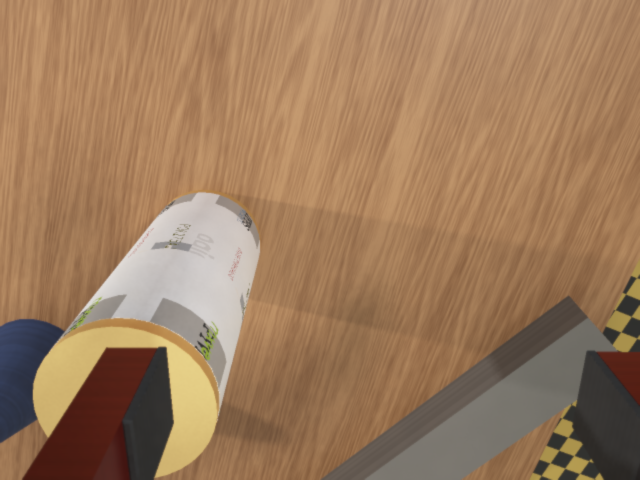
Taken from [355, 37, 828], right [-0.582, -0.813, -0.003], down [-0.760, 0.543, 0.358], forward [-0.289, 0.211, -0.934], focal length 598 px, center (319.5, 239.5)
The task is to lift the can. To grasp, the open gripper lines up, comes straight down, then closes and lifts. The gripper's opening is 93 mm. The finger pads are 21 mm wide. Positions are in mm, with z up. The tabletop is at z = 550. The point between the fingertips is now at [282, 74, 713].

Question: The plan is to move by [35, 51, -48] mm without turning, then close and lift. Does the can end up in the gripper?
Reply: No.
